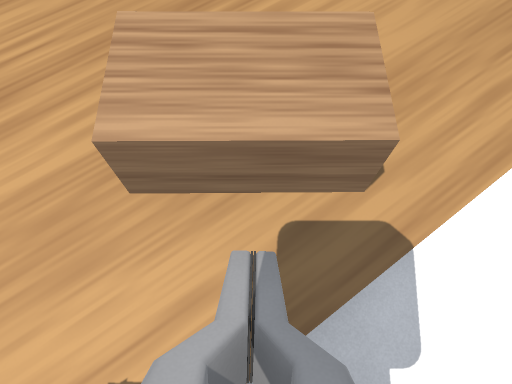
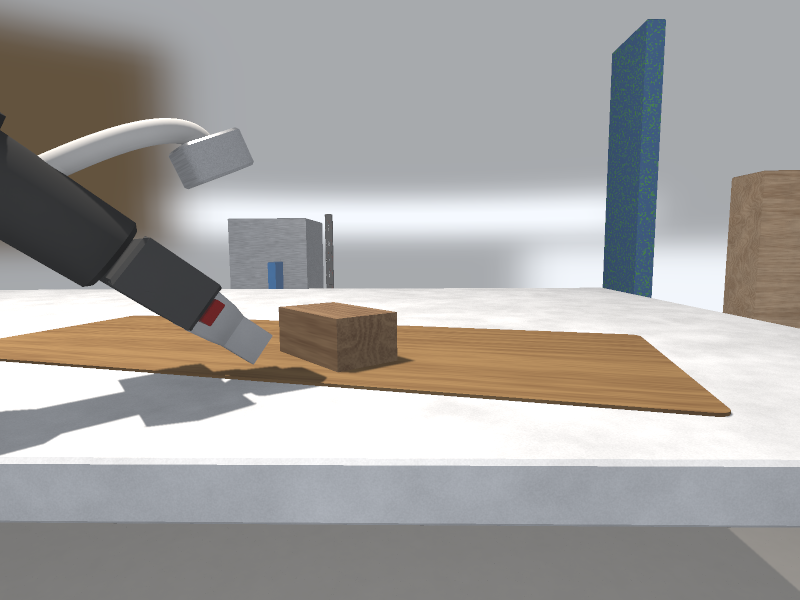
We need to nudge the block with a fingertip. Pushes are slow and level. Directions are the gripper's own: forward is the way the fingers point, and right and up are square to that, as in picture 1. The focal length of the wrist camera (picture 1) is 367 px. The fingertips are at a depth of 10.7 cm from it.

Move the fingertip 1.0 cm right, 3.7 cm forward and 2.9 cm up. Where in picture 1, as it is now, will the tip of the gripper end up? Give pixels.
[285, 145]

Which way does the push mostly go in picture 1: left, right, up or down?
up

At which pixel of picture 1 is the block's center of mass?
[247, 106]

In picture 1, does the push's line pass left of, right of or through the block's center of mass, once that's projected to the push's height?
Right of it

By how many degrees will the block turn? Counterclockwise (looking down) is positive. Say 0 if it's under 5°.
14

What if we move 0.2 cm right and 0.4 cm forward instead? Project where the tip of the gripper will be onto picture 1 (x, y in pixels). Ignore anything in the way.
[259, 273]

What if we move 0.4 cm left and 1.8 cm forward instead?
[242, 245]
